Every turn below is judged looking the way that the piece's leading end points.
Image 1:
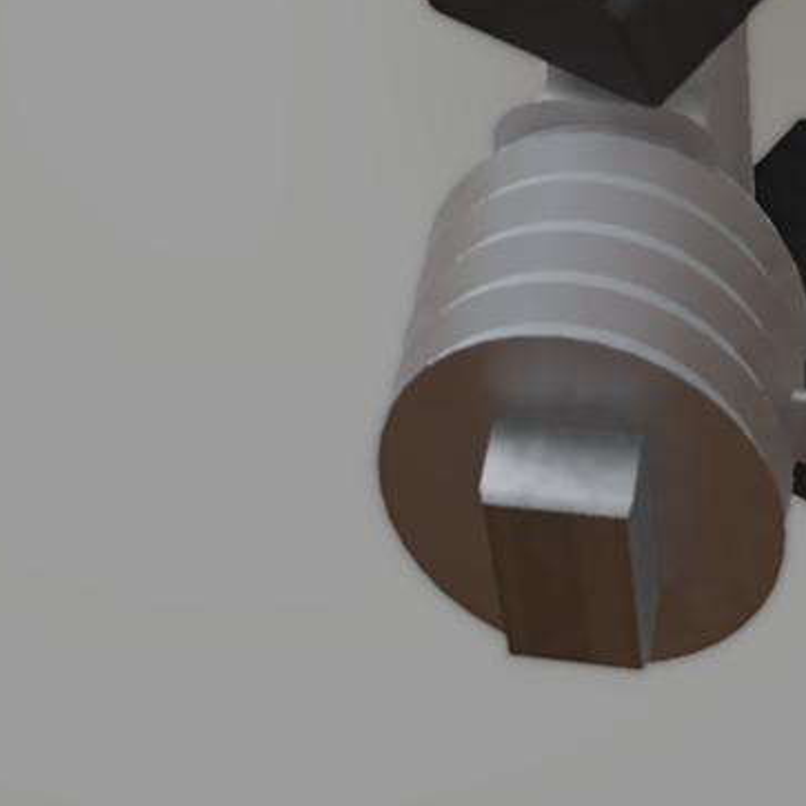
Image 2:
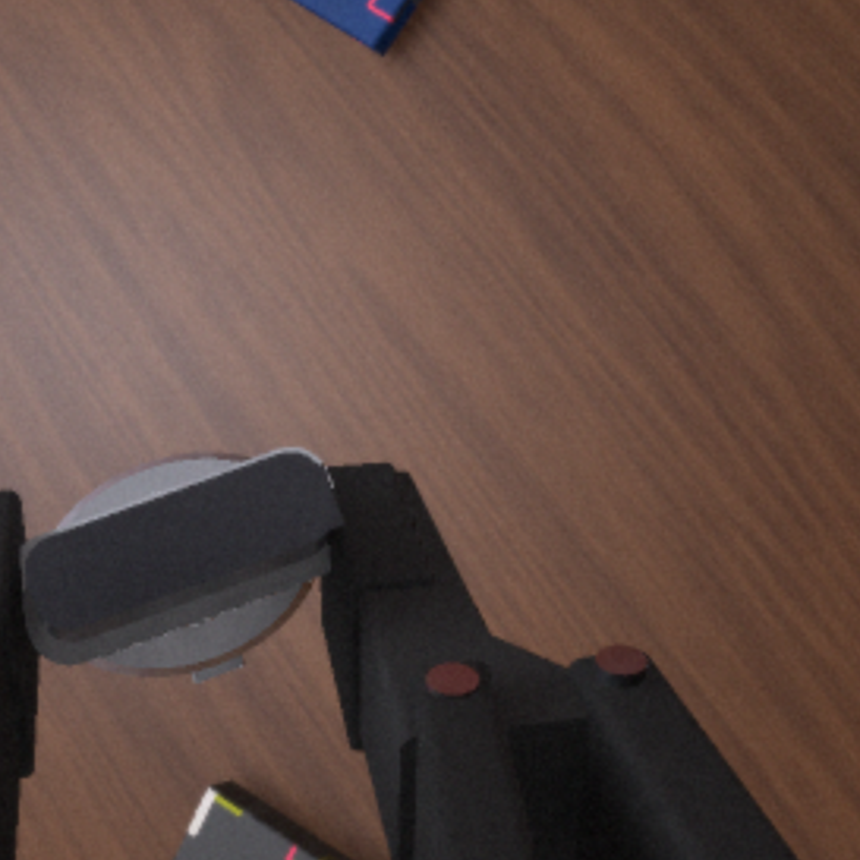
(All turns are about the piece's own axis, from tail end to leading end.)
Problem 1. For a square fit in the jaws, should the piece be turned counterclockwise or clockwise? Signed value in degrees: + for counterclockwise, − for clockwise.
-16
